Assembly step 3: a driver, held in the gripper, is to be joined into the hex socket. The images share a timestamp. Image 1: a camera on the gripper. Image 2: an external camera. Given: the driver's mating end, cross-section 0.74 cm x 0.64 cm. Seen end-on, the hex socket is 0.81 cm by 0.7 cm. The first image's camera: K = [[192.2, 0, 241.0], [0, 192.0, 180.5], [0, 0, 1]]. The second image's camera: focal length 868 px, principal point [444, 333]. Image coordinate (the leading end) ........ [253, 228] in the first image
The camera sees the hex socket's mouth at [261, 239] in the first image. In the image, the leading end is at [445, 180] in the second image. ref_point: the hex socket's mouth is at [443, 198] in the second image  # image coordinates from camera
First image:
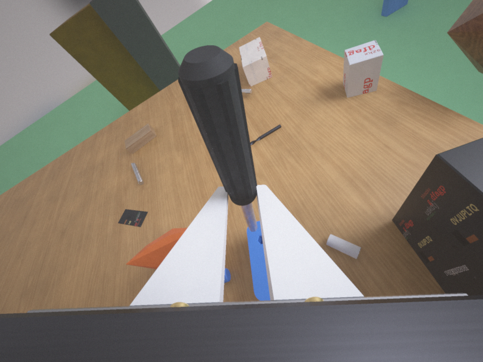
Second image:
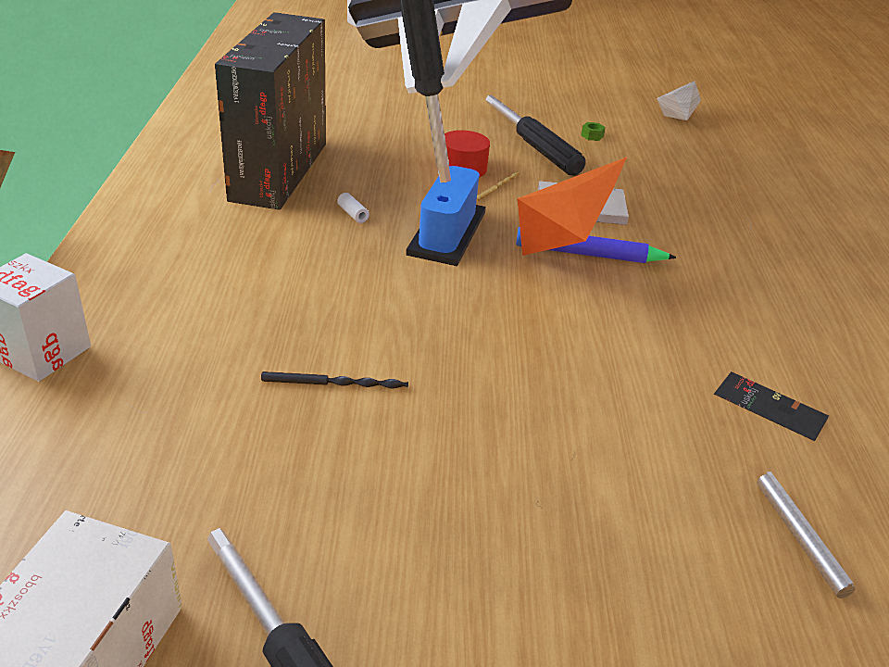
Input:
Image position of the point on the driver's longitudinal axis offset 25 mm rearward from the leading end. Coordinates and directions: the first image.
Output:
[249, 215]

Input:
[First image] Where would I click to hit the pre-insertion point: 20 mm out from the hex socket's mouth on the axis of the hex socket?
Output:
[254, 232]

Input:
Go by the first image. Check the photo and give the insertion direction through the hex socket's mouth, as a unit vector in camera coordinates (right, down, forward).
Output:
[0.38, 0.50, 0.78]

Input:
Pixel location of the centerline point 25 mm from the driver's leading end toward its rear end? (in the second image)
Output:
[439, 141]

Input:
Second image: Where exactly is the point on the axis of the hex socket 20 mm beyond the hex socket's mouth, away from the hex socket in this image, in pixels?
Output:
[446, 168]

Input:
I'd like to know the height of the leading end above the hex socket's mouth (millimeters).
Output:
15

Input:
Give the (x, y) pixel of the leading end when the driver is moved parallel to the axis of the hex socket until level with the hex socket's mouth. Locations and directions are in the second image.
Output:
[443, 203]

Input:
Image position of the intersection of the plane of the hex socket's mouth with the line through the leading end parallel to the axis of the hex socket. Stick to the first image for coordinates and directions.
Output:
[258, 233]

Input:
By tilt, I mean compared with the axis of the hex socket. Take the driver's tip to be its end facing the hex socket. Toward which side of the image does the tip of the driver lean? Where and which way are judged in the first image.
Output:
Left

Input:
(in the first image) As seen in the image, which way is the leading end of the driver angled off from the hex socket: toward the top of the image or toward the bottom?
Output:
bottom

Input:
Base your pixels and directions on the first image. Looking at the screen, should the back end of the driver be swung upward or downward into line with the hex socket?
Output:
downward

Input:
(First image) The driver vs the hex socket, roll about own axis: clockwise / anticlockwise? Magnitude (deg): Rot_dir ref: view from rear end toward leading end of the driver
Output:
Unclear from this view: somewhere between 30° clockwise and 2° clockwise. I'd look again from closer, or from another side.

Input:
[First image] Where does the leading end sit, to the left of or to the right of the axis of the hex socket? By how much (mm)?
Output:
2 mm left

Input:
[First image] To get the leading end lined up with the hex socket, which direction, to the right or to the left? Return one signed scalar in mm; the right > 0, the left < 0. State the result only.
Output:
2

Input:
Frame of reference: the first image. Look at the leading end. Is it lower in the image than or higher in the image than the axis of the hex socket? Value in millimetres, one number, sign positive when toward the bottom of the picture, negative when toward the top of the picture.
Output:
-6

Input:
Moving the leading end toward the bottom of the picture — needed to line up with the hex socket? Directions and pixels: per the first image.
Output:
Yes

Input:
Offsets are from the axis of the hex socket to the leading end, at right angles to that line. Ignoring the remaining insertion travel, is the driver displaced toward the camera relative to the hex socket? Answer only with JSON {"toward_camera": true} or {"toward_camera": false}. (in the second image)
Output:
{"toward_camera": true}

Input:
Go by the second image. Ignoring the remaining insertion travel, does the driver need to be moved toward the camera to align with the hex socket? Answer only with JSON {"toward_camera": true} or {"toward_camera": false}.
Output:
{"toward_camera": false}
